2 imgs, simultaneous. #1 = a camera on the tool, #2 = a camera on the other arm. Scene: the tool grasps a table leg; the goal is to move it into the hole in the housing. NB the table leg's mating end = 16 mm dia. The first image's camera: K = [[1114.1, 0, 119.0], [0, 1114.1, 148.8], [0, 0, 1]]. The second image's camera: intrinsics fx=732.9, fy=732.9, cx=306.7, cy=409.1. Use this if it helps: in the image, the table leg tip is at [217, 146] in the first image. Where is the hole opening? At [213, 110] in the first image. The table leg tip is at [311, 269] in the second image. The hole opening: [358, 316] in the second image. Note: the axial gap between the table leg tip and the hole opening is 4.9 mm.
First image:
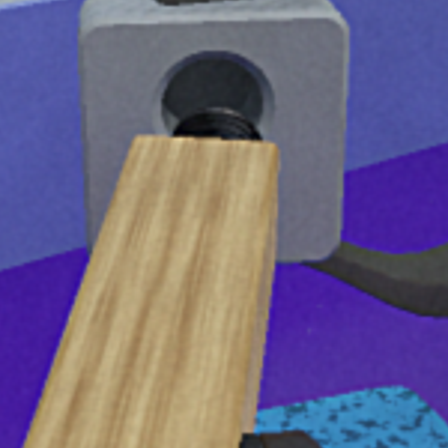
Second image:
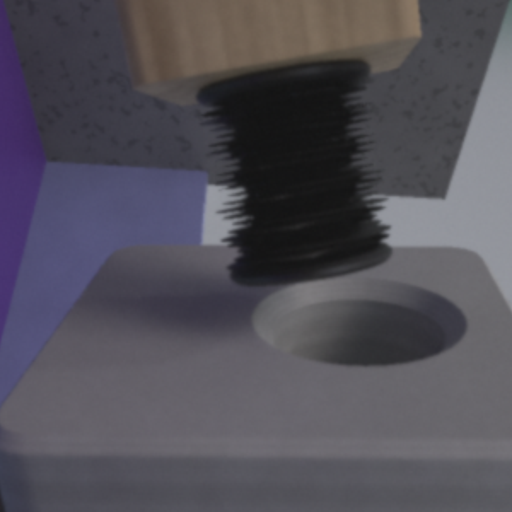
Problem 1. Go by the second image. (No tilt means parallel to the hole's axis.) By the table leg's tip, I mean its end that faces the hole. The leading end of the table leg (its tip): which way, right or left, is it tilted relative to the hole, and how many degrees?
Right, 10°
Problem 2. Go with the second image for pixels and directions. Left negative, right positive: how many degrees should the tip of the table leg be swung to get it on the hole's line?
-10°
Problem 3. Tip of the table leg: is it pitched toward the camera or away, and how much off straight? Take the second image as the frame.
Toward, 12°
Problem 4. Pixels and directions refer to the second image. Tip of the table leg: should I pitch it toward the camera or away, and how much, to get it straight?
Away, 12°
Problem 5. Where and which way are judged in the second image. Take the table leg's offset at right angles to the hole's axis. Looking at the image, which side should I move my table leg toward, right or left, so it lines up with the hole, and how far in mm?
Right, 4.6 mm
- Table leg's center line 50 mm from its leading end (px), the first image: [172, 343]
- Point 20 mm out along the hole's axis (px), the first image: [226, 153]
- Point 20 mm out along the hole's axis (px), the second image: [368, 95]
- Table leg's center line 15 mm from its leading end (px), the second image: [285, 98]
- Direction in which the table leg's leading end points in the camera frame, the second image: [0.16, 0.94, 0.32]
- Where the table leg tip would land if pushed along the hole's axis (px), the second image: [311, 317]
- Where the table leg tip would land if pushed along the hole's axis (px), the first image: [214, 136]
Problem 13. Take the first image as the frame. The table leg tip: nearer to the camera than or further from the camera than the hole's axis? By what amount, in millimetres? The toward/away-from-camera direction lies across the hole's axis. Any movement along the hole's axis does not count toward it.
Further, 4.5 mm
